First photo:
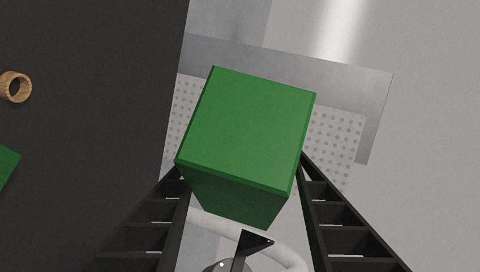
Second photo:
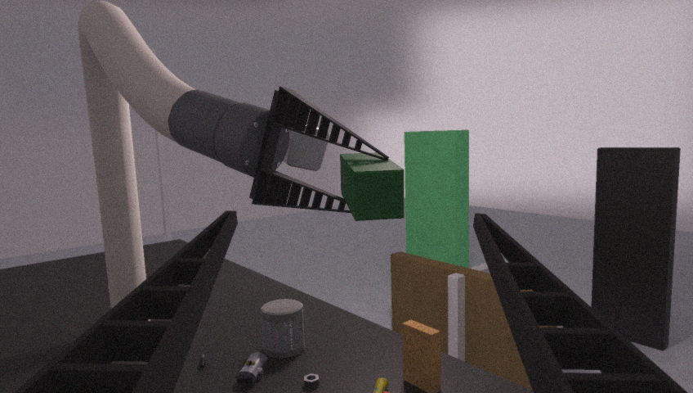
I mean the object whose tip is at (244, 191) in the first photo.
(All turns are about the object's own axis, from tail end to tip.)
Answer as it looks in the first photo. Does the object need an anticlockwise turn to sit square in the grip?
yes
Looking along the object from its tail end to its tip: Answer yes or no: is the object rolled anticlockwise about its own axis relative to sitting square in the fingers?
no
